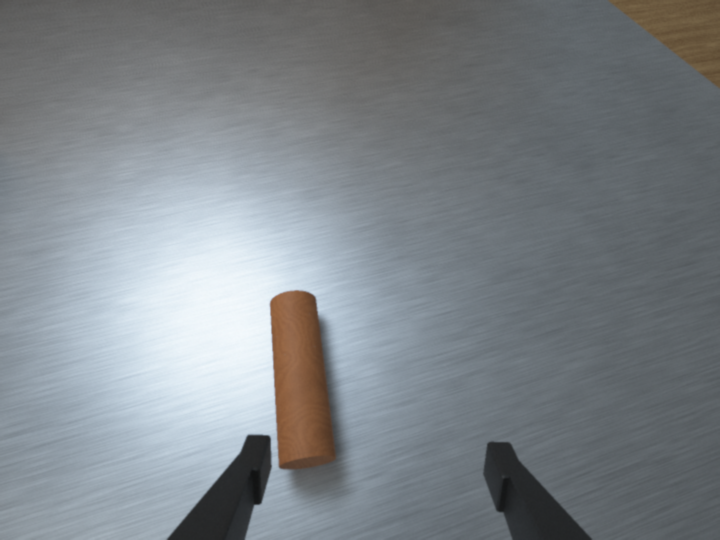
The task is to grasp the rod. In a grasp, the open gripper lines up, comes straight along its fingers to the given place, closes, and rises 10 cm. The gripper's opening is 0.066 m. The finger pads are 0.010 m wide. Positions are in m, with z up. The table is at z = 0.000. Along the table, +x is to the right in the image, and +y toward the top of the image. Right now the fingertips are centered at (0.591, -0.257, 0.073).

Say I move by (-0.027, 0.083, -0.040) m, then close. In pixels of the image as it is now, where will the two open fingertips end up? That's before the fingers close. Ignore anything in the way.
(247, 287) and (381, 291)

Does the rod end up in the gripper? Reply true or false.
false
